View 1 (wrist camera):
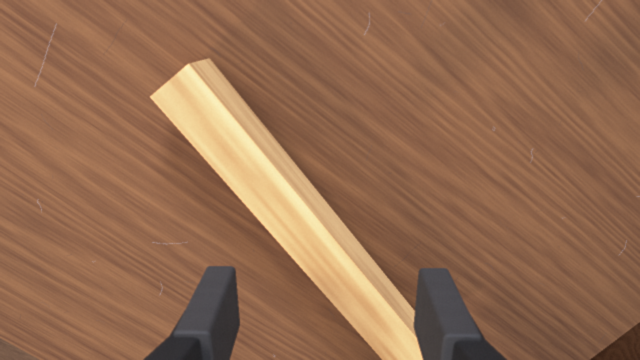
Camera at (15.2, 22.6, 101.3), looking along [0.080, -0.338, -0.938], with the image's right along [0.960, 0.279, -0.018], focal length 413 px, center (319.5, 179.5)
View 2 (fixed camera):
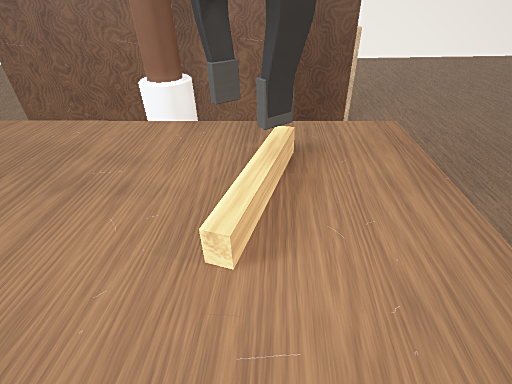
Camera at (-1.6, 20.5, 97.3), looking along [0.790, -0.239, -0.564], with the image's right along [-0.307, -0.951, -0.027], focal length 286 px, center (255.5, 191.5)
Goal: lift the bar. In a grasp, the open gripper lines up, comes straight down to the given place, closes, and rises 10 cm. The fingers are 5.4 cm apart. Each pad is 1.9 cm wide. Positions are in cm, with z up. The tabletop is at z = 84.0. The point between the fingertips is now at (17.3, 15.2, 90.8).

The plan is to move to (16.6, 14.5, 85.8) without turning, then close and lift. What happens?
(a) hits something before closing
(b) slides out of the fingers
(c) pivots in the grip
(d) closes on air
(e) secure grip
e

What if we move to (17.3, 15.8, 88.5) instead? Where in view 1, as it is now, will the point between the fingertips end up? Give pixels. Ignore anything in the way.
(331, 244)

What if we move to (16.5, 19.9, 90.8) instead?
(346, 145)
